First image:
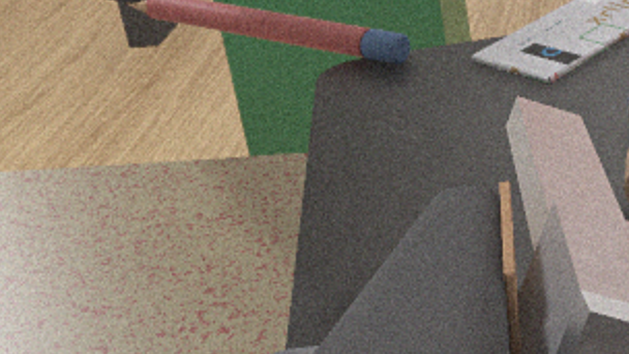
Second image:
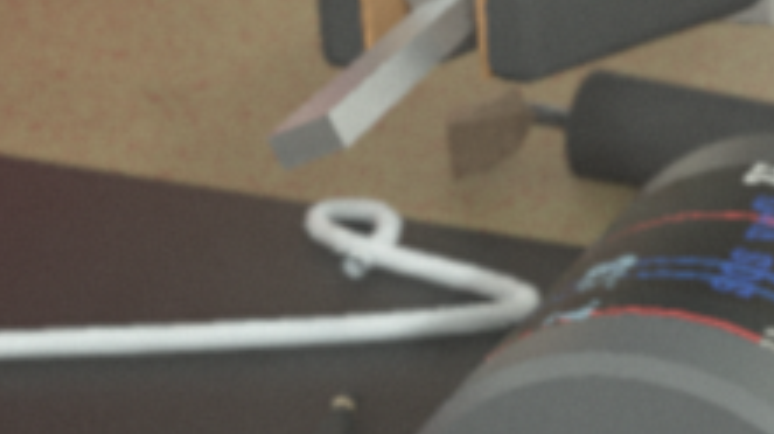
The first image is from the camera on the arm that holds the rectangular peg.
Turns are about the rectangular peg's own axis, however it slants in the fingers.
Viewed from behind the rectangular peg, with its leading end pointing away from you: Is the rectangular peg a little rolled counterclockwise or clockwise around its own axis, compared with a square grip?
Clockwise
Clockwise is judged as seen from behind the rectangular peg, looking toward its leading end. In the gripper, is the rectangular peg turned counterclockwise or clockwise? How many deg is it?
Clockwise, 23°
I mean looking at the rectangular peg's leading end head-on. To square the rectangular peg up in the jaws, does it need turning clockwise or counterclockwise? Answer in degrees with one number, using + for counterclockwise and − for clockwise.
-23
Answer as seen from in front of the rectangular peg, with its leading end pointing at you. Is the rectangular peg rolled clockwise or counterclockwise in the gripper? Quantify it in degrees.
Counterclockwise, 23°
